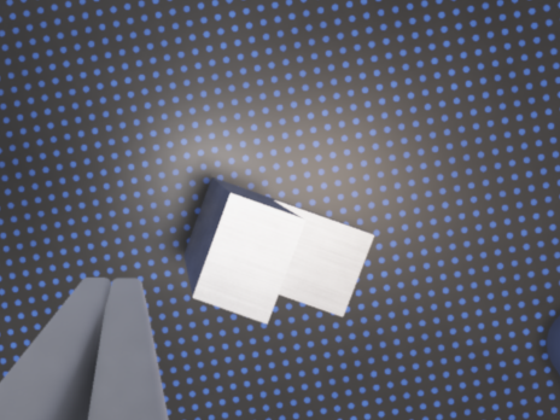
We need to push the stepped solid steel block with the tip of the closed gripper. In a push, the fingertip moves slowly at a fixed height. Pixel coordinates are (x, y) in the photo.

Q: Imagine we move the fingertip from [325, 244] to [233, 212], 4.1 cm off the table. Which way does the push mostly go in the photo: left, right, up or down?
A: left

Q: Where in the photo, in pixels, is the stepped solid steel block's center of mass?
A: [252, 244]

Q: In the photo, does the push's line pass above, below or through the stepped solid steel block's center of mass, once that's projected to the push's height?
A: Above it

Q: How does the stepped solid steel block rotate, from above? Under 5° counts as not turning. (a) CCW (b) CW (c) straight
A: a
